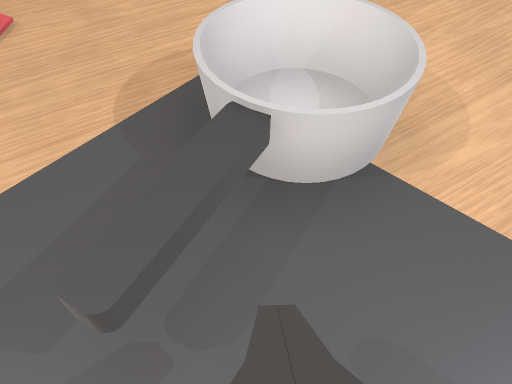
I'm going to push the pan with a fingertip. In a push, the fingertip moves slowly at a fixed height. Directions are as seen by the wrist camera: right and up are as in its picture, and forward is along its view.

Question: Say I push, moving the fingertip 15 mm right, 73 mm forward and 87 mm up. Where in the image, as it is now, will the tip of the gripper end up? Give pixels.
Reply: (301, 87)

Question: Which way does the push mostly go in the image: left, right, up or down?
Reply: up

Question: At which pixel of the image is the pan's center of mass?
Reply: (295, 99)

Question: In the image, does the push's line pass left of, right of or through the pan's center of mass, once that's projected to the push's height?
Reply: Through it

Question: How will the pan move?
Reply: It slides along with almost no turn.

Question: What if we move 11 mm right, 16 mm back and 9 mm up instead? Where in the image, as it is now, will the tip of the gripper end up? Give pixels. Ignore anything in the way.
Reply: (321, 302)

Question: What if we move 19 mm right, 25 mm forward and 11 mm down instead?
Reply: (325, 328)
